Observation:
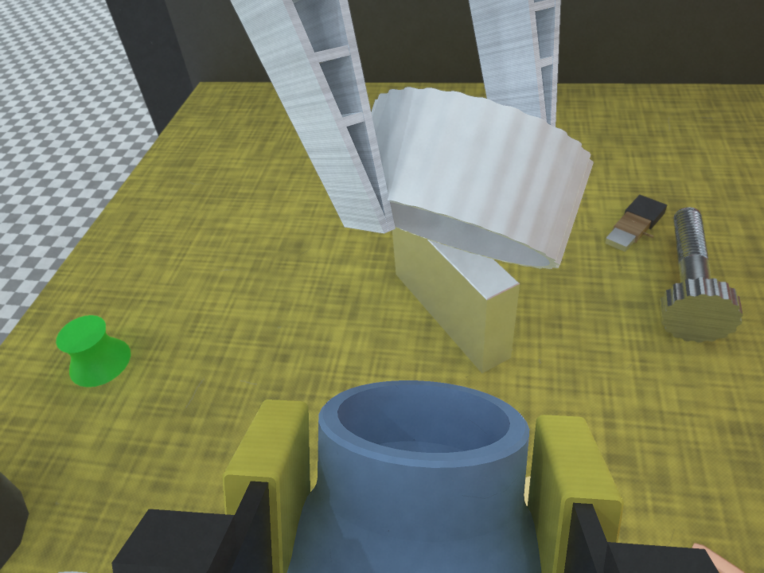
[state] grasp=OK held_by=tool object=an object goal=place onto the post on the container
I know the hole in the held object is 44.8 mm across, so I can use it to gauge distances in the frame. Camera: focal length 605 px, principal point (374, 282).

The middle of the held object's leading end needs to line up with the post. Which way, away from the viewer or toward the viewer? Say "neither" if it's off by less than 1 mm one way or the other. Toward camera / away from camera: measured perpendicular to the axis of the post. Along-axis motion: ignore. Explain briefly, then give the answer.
Leading end at (448, 233), post at (422, 414)
Gap along the axis ≈ 36.0 mm
Pushed straight on, it lands at (439, 390)
Its miss has a component of 24.8 px away from the viewer
Scale that way ≈ 1.68 px/mm
Offset = 24.8 / 1.68 = 14.8 mm
Answer: toward
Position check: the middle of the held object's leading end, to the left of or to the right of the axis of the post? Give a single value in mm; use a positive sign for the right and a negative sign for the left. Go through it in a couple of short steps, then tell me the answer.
Leading end at (448, 233), post at (422, 414)
Gap along the axis ≈ 36.0 mm
Pushed straight on, it lands at (439, 390)
Its miss has a component of 15.5 px to the right
Scale that way ≈ 4.62 px/mm
Offset = 15.5 / 4.62 = 3.4 mm
Answer: 3.4
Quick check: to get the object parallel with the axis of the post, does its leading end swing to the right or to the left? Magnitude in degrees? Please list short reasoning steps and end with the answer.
Leading end at (448, 233)
20 mm back along its center line: (477, 147)
If it were straight, that would be at (453, 140)
The difference has a component of 24.3 px to the right
At about 4.67 px/mm, that's 24.3 / 4.67 = 5.2 mm
Its rear end leans asin(5.2 / 20) = 15° that way, so its leading end points to the left
Answer: 15° right
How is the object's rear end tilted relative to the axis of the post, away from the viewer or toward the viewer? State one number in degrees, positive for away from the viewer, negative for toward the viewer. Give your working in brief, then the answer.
If it were straight, the object would be seen about 85° from end-on
It's seen about 97° from end-on
Its rear end leans 97 - 85 = 12° away from the viewer, so its leading end points toward the viewer
Answer: 12
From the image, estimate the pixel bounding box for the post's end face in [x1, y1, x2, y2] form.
[323, 380, 525, 460]
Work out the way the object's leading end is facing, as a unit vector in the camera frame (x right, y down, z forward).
[-0.32, 0.95, -0.01]
